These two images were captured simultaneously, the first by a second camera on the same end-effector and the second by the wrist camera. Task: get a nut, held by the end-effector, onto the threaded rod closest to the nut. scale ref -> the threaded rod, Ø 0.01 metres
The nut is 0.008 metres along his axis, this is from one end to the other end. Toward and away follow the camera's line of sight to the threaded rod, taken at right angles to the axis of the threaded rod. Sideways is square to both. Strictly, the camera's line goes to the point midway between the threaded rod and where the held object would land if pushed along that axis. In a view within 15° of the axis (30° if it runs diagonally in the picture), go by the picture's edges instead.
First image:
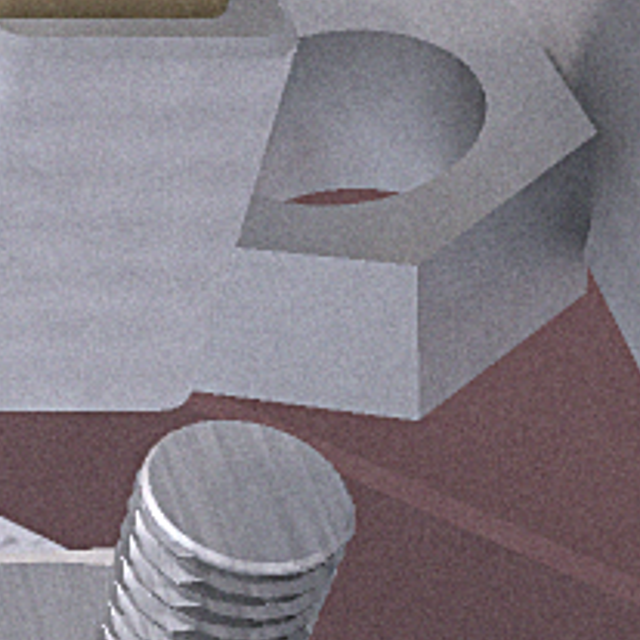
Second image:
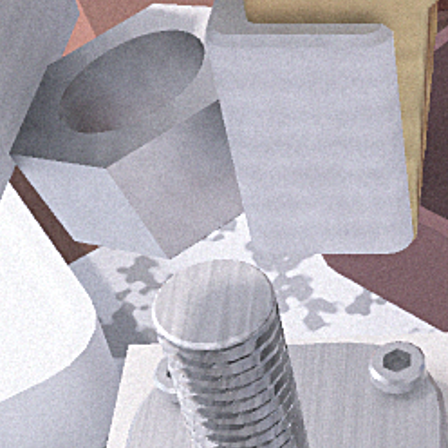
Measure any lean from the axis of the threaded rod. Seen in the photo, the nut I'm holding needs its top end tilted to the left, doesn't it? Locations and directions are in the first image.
No
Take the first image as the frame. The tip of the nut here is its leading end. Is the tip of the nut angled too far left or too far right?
Too far right
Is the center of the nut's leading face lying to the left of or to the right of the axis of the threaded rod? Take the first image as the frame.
right
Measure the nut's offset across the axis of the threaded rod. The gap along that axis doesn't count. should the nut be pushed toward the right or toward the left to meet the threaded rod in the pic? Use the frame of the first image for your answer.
toward the left
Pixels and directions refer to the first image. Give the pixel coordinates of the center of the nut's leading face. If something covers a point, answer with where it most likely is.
(344, 272)
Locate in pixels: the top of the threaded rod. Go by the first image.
(247, 489)
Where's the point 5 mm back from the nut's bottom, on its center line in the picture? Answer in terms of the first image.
(341, 182)
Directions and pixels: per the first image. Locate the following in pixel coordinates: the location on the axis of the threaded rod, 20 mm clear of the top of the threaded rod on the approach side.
(366, 145)
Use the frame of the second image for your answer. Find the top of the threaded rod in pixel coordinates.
(212, 299)
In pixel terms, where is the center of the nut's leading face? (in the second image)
(190, 172)
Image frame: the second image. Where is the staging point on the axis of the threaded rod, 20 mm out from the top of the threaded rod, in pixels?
(158, 97)
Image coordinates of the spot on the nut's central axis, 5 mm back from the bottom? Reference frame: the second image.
(156, 119)
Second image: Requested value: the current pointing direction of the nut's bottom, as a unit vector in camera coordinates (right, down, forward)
[0.28, 0.67, 0.69]
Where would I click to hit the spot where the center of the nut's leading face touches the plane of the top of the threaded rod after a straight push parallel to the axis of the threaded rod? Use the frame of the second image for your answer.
(223, 300)
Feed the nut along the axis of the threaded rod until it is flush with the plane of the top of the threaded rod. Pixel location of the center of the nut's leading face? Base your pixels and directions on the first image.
(267, 490)
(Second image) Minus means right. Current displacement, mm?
-0.8 mm
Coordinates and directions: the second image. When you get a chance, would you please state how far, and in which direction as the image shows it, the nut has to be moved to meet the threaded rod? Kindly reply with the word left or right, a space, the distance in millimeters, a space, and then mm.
left 0.8 mm
